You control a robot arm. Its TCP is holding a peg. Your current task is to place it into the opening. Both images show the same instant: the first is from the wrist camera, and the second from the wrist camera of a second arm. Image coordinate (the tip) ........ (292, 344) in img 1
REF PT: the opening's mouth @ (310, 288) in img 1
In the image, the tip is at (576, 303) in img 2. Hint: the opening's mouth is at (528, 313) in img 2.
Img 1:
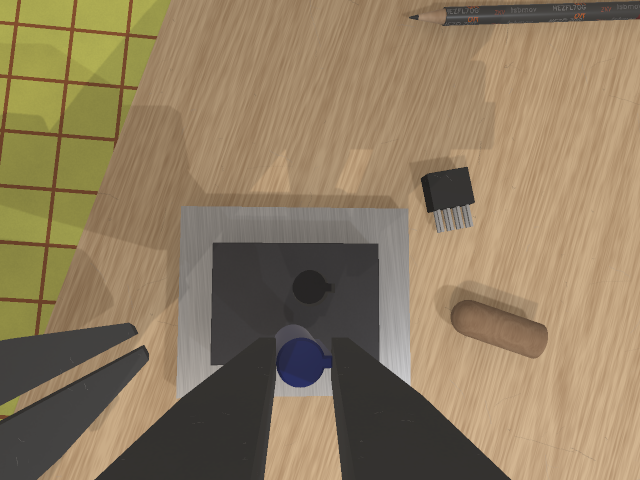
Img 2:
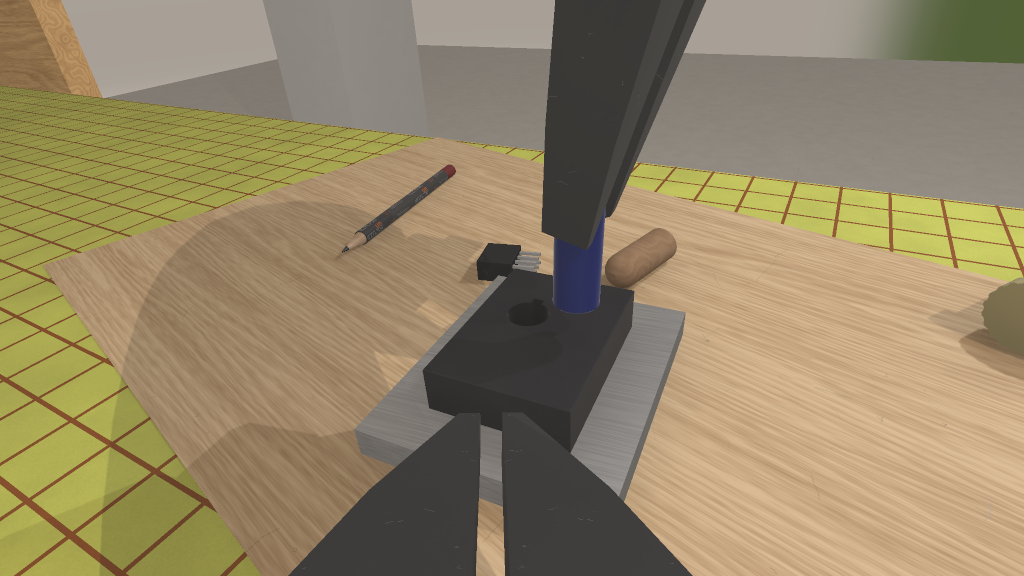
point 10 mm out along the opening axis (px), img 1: (311, 289)
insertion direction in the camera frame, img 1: [-0.06, 0.07, 1.00]
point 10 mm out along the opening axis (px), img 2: (527, 291)
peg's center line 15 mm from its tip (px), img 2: (577, 263)
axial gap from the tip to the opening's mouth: 15 mm
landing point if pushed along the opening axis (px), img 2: (575, 337)
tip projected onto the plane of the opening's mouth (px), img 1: (292, 338)
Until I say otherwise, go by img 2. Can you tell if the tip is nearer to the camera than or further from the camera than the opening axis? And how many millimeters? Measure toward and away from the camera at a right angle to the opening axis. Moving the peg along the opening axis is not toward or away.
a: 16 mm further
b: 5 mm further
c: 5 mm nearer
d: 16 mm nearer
d
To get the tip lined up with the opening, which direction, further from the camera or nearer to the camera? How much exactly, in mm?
16 mm further
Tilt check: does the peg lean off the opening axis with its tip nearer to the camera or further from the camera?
nearer
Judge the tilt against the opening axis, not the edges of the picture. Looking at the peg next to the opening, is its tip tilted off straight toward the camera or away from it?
Its tip is tilted off toward the camera.
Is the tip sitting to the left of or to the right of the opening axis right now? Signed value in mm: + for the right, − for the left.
17
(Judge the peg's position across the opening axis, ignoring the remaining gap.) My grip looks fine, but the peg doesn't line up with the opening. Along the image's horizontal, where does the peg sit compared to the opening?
To the right of it.
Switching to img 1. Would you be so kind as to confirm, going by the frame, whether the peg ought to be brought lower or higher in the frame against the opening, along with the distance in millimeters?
Higher, 22 mm
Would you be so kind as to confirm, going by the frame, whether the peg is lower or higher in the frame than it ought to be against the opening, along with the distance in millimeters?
Lower, 22 mm
